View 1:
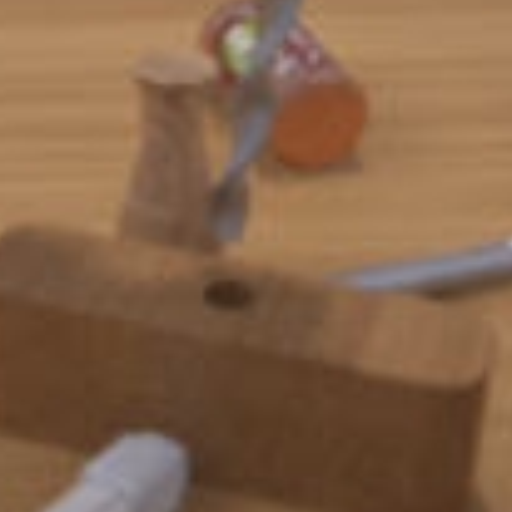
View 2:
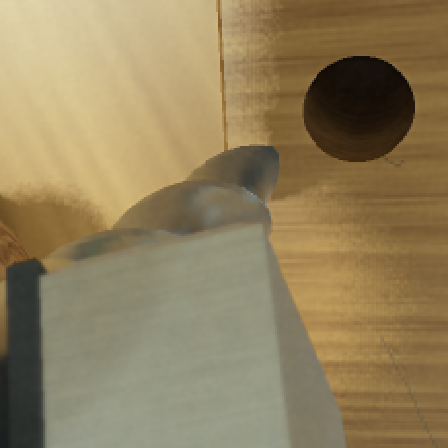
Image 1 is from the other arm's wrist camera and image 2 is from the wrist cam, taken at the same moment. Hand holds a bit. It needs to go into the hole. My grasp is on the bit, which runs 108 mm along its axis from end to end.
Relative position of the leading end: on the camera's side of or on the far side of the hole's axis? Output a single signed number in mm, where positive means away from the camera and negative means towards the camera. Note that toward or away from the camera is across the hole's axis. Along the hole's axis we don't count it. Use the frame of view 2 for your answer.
8

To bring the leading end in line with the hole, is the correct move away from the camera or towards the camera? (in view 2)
Towards

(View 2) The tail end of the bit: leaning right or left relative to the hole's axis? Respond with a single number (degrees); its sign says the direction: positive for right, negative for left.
-7

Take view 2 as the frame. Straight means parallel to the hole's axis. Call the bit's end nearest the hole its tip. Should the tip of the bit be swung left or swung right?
It should be swung left.

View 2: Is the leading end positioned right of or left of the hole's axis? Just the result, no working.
Left

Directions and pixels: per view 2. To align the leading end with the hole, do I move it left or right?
Right

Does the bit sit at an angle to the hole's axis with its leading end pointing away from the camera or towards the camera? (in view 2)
Away

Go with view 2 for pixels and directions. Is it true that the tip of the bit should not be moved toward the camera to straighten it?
No
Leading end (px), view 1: (219, 233)
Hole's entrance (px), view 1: (230, 295)
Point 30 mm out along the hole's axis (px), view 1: (237, 163)
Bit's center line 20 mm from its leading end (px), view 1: (240, 146)
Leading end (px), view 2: (250, 188)
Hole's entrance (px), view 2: (358, 109)
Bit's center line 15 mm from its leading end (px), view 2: (217, 213)
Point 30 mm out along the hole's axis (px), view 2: (341, 198)
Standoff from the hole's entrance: 8 mm
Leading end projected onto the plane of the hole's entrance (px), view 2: (258, 167)
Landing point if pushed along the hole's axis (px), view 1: (218, 265)

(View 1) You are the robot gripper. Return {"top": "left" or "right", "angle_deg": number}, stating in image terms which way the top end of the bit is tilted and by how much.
{"top": "right", "angle_deg": 9}
